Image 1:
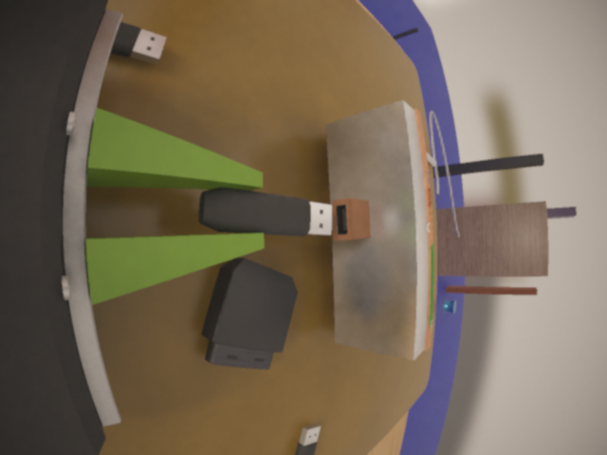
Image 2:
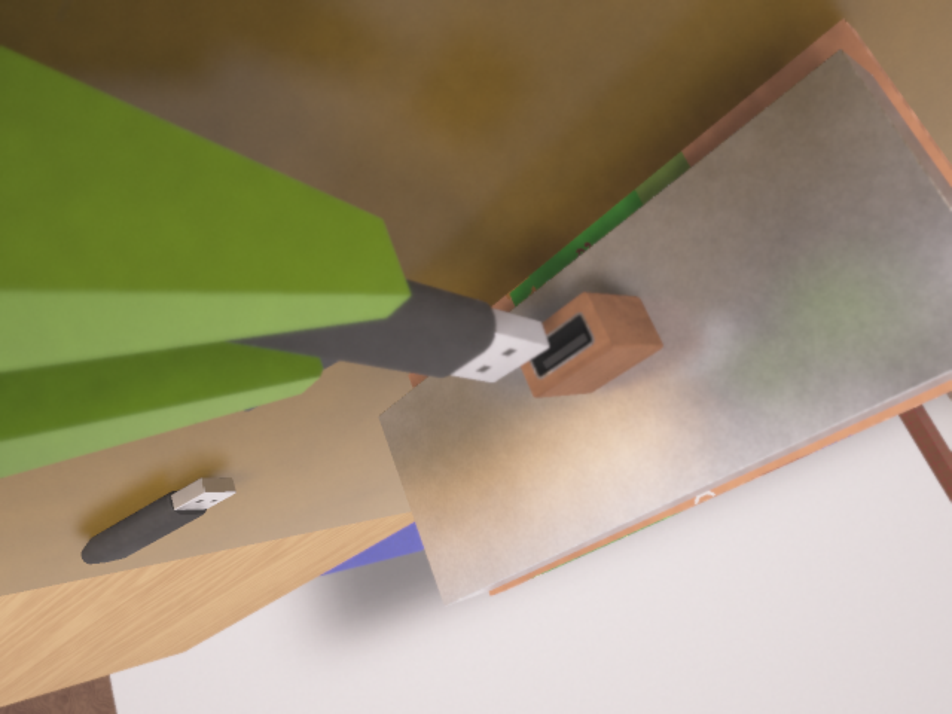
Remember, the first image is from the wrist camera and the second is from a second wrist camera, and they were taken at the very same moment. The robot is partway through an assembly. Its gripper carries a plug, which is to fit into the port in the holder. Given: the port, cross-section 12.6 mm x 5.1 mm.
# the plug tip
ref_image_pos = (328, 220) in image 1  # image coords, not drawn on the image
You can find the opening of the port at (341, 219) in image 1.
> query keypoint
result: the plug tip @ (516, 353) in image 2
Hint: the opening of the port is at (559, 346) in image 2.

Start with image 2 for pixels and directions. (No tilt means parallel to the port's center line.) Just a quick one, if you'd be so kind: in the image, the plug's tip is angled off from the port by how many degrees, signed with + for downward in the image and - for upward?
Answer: +9°
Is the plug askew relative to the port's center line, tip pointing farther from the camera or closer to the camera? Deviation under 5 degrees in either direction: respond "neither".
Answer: neither
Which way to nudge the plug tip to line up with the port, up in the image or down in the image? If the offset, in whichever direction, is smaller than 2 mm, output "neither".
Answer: neither
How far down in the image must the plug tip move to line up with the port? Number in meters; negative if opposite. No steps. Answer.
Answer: -0.0009
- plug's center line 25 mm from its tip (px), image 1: (275, 214)
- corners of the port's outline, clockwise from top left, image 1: (336, 205), (345, 204), (347, 233), (337, 234)
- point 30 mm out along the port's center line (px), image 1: (292, 219)
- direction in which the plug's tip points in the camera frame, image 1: [0.78, 0.06, 0.62]
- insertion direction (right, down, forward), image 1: [0.69, -0.01, 0.72]
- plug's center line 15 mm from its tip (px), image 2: (447, 337)
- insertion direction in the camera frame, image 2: [0.69, -0.01, 0.72]
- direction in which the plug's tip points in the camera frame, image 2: [0.68, 0.14, 0.72]
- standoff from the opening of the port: 0.0107 m
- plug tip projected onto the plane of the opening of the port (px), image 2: (559, 352)
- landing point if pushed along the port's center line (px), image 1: (343, 220)
